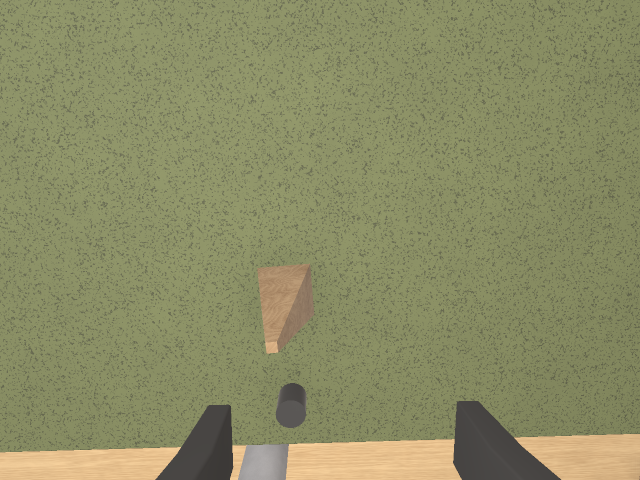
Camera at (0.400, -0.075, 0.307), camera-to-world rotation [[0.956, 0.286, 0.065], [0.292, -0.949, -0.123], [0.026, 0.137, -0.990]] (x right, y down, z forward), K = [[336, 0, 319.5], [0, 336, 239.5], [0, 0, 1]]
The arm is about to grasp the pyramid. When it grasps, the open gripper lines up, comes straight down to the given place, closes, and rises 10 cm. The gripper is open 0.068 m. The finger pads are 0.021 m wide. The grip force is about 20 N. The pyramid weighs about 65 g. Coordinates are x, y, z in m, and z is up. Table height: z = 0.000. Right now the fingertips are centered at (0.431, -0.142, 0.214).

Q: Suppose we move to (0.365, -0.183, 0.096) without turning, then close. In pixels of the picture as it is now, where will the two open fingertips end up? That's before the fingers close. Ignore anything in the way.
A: (157, 337) and (263, 336)

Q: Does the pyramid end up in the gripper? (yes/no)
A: no

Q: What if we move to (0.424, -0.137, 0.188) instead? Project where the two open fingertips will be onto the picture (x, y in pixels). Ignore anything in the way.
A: (232, 372) and (412, 369)

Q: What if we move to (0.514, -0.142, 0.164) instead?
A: (431, 405) and (574, 402)

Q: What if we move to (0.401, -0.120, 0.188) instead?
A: (183, 314) and (369, 313)

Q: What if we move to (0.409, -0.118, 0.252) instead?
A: (97, 445) and (476, 438)

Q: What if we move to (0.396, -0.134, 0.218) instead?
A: (114, 394) and (357, 391)
